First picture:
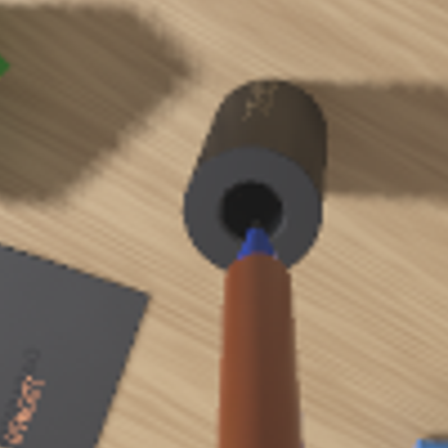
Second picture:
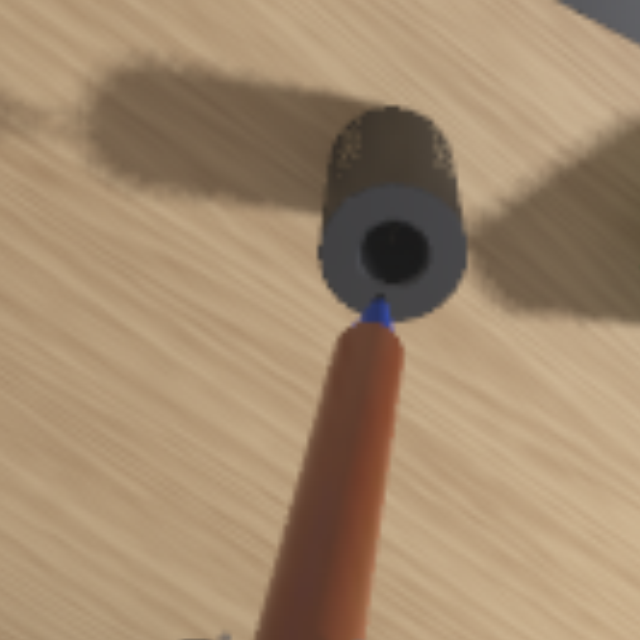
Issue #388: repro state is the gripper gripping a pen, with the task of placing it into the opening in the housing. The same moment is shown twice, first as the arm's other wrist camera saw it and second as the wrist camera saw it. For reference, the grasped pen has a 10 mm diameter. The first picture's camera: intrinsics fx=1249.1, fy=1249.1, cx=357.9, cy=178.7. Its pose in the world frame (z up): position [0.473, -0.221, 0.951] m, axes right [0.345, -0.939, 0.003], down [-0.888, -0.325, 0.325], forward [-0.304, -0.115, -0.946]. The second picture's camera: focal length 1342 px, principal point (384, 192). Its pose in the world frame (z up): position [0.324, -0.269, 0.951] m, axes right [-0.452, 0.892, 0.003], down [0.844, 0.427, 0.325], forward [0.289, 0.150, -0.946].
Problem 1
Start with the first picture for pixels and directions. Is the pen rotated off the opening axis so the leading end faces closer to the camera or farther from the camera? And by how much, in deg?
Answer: 1.0 degrees closer

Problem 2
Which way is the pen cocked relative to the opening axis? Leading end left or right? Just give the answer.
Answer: Left

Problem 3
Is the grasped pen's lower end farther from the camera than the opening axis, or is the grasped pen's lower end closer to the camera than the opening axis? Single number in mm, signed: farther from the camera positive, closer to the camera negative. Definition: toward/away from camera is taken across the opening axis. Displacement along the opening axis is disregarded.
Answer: -2.9

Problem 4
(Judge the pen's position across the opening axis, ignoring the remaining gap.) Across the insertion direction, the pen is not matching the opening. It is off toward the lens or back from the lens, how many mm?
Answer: Toward the lens, 2.9 mm.
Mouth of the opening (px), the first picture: (252, 213)
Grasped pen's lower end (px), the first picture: (257, 222)
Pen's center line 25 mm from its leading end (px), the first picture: (257, 289)
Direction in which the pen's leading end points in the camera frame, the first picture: [-0.08, -0.36, 0.93]
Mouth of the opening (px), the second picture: (393, 254)
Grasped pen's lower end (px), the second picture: (381, 295)
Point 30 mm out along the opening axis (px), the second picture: (394, 333)
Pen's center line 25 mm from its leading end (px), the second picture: (367, 360)
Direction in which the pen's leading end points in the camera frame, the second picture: [0.07, -0.28, 0.96]
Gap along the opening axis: 11.1 mm
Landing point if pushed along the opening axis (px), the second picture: (381, 268)
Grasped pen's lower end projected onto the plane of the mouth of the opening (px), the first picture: (261, 199)

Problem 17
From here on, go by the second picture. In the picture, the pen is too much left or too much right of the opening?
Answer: Too much left

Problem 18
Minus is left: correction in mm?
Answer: 2.0 mm
